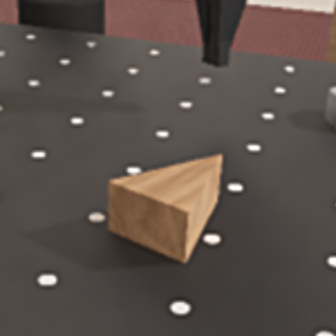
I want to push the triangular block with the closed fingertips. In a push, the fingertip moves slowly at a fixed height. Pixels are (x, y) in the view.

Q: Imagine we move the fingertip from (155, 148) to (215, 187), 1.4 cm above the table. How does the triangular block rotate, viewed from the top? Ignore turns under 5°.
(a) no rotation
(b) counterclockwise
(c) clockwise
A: c
